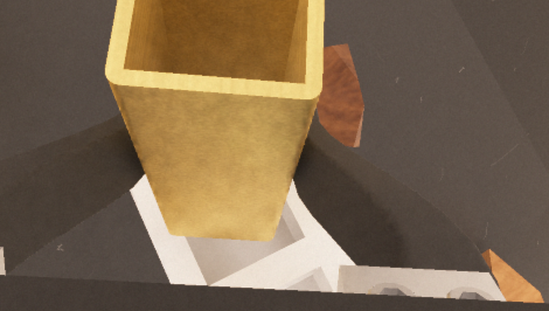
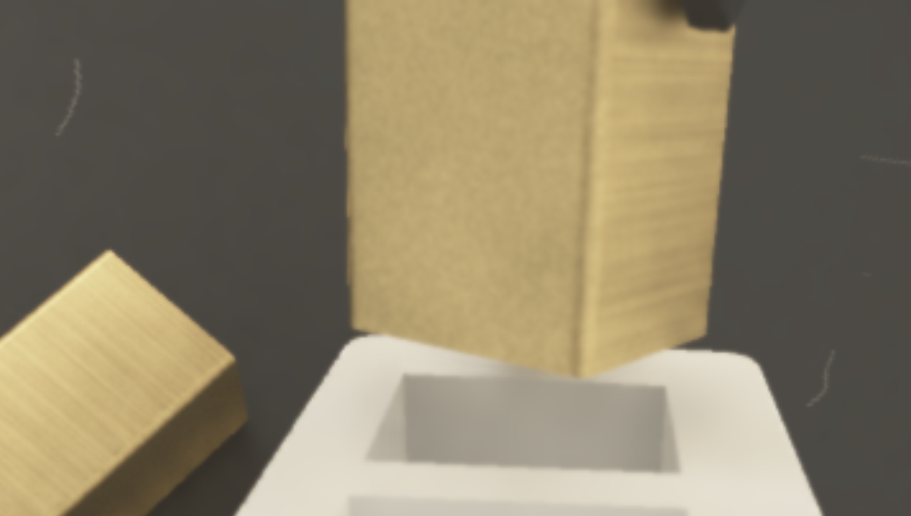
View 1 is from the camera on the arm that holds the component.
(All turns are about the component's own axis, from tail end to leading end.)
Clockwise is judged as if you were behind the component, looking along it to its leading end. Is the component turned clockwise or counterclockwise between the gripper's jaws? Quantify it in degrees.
0 deg

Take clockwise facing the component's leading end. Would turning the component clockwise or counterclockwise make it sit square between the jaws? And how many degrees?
0 deg
